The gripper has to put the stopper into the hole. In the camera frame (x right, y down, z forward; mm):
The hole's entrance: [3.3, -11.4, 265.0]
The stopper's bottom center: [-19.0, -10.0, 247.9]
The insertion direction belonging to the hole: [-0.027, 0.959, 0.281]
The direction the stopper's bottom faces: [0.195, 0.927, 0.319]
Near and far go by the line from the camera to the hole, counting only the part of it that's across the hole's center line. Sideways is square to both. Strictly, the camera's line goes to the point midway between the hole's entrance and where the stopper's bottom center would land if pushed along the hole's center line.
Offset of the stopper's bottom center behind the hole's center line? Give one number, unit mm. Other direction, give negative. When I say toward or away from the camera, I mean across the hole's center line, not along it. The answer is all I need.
-16.3
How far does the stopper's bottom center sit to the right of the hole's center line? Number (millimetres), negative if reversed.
-22.8
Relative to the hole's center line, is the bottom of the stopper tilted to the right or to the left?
right
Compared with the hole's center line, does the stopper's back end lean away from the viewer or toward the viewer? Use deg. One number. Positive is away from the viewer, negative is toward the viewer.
-2.4
